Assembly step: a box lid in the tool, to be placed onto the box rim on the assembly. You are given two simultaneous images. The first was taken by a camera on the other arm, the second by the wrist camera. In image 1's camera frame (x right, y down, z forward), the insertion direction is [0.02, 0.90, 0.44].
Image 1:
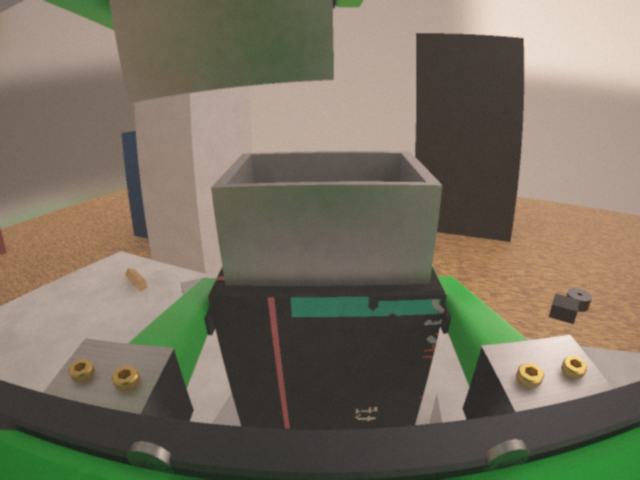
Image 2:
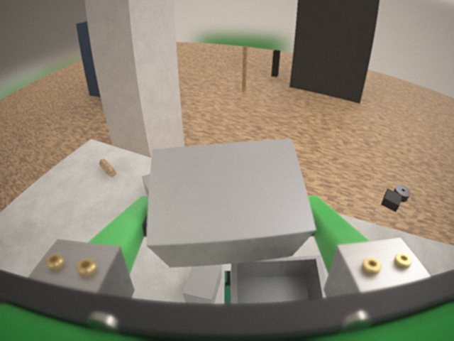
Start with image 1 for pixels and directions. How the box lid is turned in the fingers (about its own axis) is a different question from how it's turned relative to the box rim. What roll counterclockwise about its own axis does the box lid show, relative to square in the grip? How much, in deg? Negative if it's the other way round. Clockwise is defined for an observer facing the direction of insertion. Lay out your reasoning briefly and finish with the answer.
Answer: Across its leading end, its midline runs from (151, 86) to (326, 66)
Square in the fingers, that would run from (154, 84) to (327, 68)
So it's rolled about 5° counterclockwise
Answer: +5
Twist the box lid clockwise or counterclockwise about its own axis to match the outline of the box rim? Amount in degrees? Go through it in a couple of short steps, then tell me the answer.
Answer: Across its leading end, its midline runs from (151, 86) to (326, 66)
Matched to the box rim, that would run from (154, 84) to (327, 68)
So it's rolled about 5° counterclockwise
Answer: clockwise, 5 deg
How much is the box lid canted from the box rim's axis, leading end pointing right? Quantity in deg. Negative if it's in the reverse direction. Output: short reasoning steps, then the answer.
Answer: Leading end at (235, 73)
10 mm back along its center line: (231, 33)
If it were straight, that would be at (234, 32)
The difference has a component of 1.7 px left
At about 4.28 px/mm, that's 1.7 / 4.28 = 0.4 mm
Its rear end leans asin(0.4 / 10) = 2° that way, so its leading end points right
Answer: +2
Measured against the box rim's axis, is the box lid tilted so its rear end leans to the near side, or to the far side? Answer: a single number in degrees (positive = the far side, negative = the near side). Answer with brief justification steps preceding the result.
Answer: If it were straight, the box lid would be seen about 91° from end-on
It's seen about 79° from end-on
Its rear end leans 91 - 79 = 12° to the near side, so its leading end points to the far side
Answer: -12
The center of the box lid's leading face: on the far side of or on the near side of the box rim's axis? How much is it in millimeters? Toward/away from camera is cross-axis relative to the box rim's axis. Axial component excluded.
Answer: far side, 20.6 mm
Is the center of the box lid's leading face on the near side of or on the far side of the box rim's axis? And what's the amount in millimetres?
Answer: far side, 20.6 mm
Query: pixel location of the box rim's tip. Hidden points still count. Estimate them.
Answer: (326, 164)
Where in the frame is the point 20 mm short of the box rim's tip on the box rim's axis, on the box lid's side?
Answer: (324, 62)
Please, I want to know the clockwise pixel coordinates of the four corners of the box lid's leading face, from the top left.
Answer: (129, 104), (168, 73), (321, 56), (334, 80)
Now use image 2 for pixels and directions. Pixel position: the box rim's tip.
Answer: (280, 285)
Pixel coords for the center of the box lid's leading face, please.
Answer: (227, 224)
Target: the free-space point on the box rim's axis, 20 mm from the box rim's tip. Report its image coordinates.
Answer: (290, 266)
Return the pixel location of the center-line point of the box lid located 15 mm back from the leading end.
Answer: (227, 207)
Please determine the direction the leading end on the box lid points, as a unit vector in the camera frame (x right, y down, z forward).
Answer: [0.01, 0.54, 0.84]
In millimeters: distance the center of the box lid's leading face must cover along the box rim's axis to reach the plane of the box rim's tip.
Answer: 18.9 mm
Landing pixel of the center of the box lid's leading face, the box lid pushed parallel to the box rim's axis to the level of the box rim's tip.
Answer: (227, 248)
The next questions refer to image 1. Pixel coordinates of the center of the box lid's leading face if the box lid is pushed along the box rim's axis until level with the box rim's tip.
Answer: (240, 149)
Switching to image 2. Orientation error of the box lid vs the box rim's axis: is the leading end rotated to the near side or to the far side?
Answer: far side
